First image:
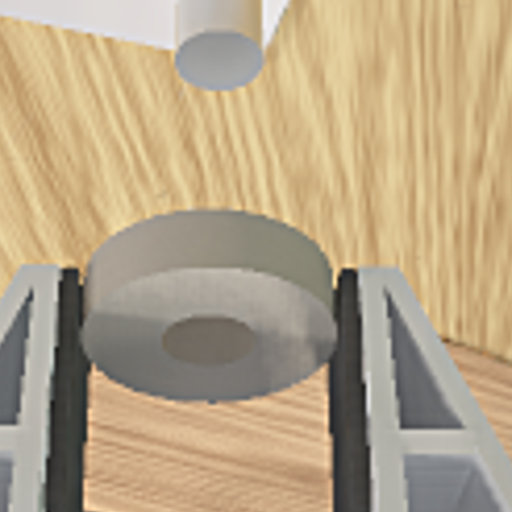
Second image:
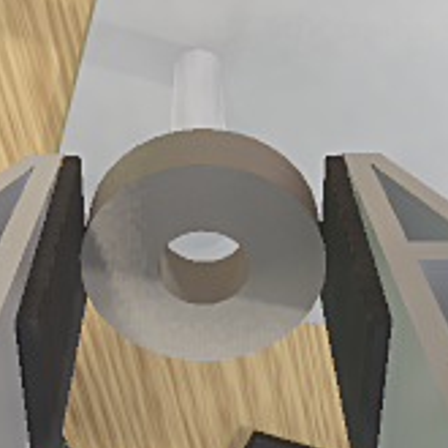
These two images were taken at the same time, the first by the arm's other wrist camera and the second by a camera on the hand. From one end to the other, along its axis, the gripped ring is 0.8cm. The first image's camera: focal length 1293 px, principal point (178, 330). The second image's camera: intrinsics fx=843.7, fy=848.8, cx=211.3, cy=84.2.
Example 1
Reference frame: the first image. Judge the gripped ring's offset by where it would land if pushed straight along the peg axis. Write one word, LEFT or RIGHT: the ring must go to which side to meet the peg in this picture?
RIGHT

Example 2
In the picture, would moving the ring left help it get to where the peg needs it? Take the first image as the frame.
No

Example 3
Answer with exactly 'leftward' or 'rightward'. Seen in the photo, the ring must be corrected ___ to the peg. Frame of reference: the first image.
rightward

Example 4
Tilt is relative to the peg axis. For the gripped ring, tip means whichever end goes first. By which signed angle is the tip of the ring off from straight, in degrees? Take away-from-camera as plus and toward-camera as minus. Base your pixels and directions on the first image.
+2°

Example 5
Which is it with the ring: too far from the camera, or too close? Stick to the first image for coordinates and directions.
Too far from the camera, 13.1 mm.
